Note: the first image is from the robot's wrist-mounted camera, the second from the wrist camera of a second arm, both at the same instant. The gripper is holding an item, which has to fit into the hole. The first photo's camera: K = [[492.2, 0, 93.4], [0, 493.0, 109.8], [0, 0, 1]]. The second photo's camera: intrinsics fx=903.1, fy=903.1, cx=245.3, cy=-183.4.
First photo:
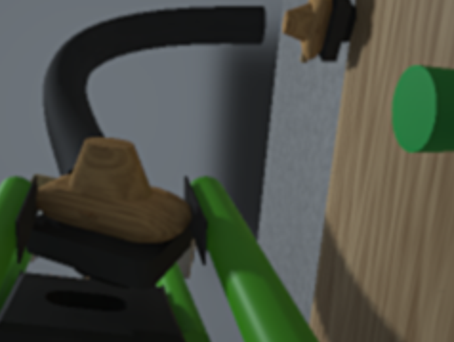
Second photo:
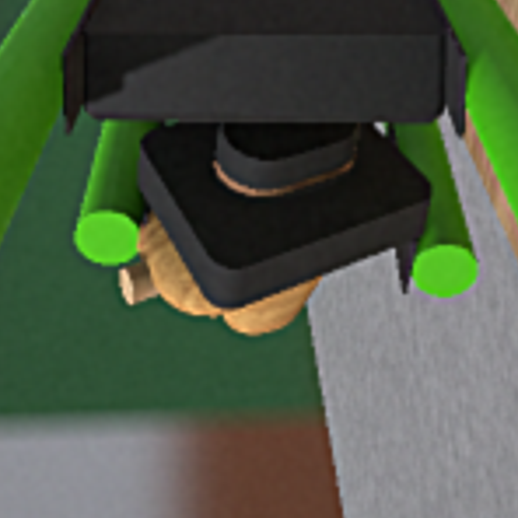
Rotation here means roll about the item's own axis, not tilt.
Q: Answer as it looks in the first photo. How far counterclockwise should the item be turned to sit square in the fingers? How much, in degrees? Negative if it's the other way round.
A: 30.5

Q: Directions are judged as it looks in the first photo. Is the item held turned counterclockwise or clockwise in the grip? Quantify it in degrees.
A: clockwise, 30.5°

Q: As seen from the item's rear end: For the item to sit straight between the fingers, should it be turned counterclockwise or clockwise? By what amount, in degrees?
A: counterclockwise, 30.5°

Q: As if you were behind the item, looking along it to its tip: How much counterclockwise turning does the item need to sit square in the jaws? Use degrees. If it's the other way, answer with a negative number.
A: 30.5
